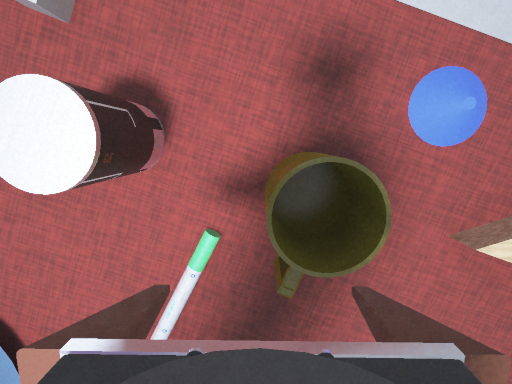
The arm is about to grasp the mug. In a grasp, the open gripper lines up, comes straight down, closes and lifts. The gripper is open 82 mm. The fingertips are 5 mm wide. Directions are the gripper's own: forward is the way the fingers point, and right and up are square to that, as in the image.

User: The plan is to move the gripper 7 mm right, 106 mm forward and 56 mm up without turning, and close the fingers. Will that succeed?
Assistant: No
